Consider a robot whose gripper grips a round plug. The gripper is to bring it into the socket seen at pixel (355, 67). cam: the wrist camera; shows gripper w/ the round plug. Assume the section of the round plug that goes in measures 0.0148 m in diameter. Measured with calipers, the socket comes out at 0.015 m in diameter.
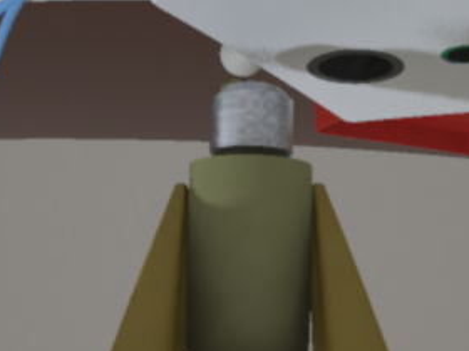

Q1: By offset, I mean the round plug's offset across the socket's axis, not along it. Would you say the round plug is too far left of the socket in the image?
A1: Yes
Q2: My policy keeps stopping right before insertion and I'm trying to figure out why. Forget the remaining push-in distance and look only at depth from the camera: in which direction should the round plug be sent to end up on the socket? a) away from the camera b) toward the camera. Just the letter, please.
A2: a
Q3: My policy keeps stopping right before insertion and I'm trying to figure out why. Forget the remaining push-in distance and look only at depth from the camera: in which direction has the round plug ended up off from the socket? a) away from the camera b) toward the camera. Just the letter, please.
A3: b
